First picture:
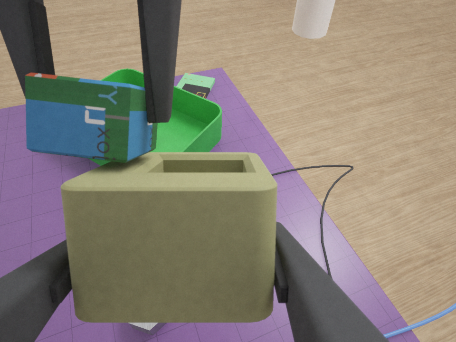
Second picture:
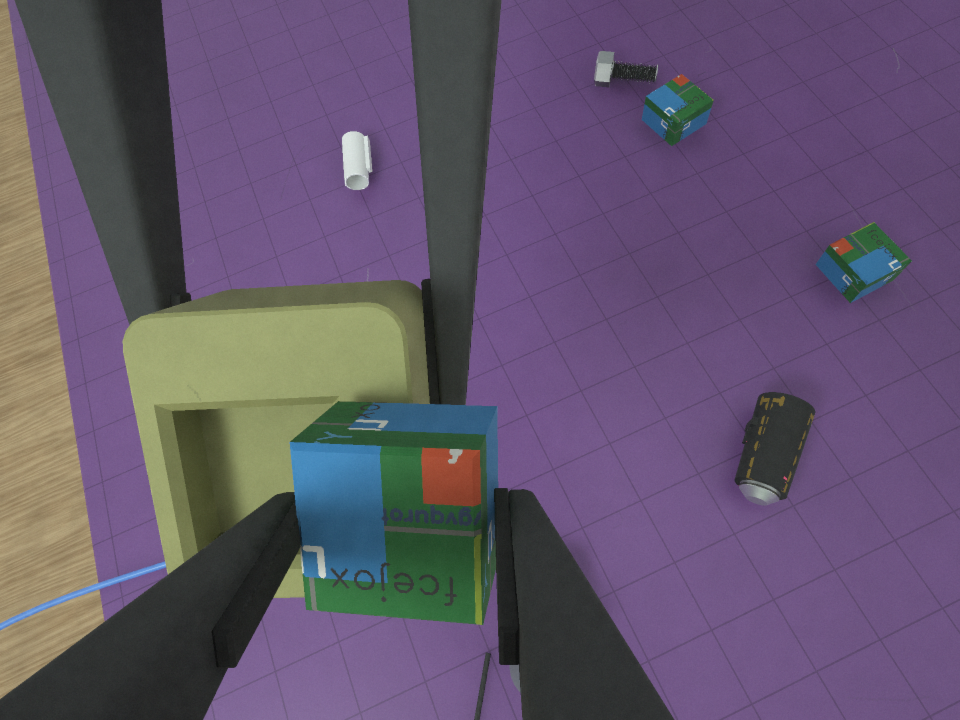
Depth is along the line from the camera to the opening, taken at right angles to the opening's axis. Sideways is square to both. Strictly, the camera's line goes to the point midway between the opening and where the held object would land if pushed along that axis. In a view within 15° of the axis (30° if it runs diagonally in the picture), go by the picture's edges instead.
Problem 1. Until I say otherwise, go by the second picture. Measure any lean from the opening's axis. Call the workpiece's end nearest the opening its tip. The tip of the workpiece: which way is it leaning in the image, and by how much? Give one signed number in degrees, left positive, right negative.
-5°

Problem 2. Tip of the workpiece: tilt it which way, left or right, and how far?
5° to the left

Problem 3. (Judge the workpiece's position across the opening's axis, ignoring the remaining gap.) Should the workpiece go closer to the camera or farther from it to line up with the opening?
Farther

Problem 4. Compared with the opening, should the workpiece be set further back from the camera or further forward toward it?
Further back

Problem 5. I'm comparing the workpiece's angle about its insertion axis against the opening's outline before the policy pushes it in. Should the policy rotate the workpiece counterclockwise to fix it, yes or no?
Yes.

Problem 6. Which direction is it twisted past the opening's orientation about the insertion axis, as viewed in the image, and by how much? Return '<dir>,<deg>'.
clockwise,2

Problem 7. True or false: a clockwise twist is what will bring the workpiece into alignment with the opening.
False

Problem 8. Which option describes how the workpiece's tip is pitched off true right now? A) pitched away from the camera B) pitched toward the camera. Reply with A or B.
B

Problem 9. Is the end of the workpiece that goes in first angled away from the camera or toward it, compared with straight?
toward

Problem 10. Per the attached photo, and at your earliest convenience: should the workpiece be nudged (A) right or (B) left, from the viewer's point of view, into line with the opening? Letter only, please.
B

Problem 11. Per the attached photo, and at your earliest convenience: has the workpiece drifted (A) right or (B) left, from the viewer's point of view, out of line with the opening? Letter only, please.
A
